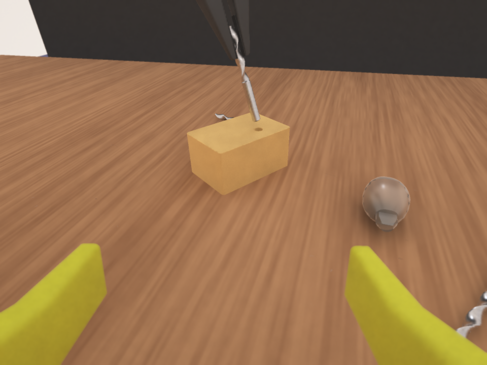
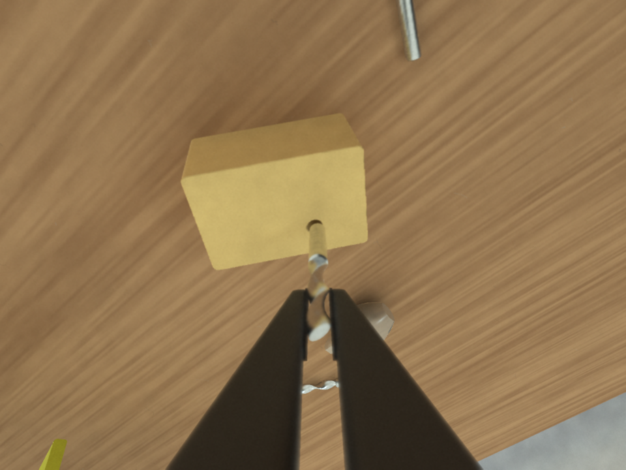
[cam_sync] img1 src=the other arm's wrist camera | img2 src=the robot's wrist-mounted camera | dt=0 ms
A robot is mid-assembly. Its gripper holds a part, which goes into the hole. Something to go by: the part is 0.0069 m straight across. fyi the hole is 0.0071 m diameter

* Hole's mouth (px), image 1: [258, 129]
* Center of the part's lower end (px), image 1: [256, 120]
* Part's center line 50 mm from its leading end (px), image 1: [239, 57]
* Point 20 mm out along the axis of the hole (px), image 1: [258, 105]
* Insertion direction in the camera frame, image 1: [0.02, 0.84, 0.55]
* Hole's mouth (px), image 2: [315, 226]
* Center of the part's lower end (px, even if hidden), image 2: [317, 230]
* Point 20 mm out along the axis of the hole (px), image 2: [322, 255]
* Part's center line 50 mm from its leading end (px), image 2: [318, 288]
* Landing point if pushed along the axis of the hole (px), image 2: [315, 221]
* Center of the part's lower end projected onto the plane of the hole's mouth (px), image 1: [256, 128]
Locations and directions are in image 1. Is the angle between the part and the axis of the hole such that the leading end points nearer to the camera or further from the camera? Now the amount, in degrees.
Nearer, 8°
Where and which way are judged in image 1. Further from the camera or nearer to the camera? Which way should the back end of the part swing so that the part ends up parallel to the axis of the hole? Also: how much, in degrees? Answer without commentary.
Nearer, 8°
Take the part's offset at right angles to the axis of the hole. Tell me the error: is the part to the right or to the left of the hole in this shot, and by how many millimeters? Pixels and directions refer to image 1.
To the left, 1.4 millimeters
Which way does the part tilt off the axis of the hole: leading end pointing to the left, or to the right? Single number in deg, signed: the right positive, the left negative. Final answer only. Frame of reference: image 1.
15
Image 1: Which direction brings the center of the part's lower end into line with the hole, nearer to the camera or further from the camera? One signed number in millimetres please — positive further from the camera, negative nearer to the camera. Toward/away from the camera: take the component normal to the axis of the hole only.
-2.3
